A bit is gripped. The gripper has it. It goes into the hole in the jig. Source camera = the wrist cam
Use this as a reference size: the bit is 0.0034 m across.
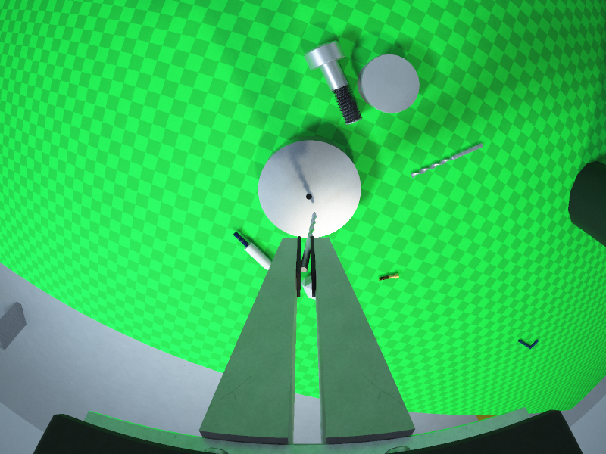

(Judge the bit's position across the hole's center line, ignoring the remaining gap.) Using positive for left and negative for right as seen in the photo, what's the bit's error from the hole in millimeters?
-3 mm
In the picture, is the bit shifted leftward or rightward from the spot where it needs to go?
It's shifted rightward.
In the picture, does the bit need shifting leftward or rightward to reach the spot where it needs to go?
It needs shifting leftward.
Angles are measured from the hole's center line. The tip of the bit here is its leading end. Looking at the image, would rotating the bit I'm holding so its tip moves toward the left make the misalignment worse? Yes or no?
No
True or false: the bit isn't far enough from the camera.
False
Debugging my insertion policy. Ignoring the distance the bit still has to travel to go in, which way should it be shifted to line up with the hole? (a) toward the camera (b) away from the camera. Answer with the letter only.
a
